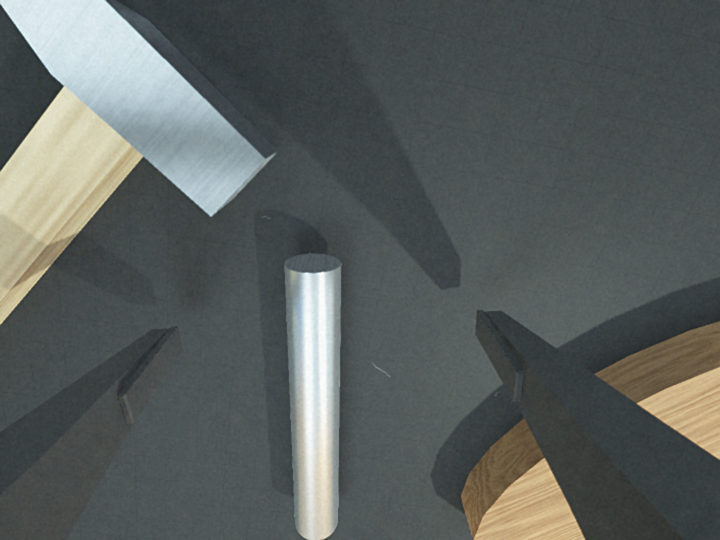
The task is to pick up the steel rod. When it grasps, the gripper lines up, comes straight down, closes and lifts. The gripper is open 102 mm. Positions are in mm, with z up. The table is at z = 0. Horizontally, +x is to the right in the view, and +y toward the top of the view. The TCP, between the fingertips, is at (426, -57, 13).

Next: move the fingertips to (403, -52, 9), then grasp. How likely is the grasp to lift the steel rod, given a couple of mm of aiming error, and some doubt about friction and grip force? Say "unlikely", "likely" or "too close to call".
too close to call

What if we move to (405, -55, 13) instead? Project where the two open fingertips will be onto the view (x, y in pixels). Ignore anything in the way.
(117, 333) and (415, 317)
